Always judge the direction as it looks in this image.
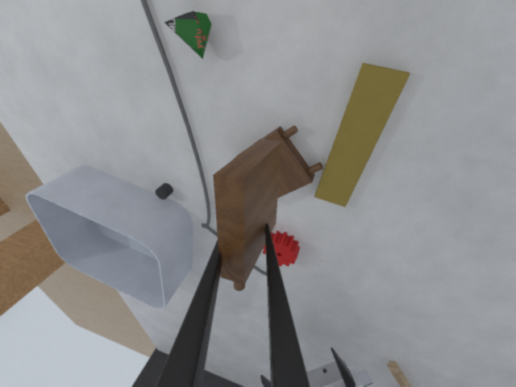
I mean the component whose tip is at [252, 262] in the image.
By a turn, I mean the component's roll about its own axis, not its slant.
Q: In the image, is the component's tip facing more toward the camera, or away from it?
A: away

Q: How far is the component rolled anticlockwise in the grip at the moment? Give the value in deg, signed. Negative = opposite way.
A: -19.8
